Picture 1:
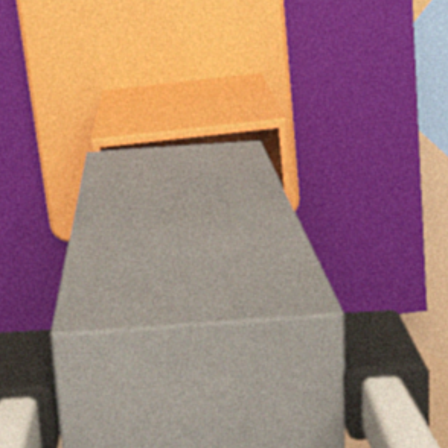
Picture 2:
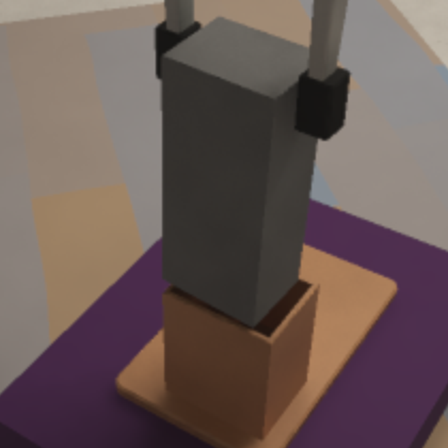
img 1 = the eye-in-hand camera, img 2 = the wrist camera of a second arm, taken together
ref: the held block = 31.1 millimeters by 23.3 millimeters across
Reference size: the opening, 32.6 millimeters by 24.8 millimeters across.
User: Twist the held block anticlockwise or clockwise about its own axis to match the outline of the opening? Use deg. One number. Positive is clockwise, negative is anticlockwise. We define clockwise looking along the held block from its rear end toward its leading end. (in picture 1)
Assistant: -3
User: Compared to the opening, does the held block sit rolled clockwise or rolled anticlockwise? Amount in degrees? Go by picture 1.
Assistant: 3 degrees clockwise
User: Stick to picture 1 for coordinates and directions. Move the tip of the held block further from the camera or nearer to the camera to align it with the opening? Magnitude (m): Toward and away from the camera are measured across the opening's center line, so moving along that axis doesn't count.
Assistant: 0.0003 m nearer
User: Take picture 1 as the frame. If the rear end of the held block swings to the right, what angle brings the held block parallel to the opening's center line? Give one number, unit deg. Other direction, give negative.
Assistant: -1
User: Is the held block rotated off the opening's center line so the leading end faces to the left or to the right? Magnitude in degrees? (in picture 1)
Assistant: 1 degree left
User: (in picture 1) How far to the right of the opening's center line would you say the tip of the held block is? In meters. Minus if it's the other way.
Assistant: -0.0036
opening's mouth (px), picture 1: (196, 201)
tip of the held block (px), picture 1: (177, 207)
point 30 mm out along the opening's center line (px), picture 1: (203, 263)
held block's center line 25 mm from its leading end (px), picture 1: (183, 258)
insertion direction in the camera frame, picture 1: [-0.04, -0.25, 0.97]
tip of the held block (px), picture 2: (230, 280)
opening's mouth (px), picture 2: (241, 287)
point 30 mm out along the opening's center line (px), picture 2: (245, 207)
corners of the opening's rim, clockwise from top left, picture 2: (215, 242), (312, 284), (269, 338), (169, 291)
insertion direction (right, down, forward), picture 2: [0.05, 0.73, 0.68]
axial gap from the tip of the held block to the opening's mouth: 0.0014 m
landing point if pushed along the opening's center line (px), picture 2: (229, 283)
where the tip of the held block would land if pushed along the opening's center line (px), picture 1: (177, 205)
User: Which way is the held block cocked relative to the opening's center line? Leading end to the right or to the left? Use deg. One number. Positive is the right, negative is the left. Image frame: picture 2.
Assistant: -1
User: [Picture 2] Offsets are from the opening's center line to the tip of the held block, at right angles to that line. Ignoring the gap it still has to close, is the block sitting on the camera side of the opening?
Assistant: No
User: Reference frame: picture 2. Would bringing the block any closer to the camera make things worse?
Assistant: No
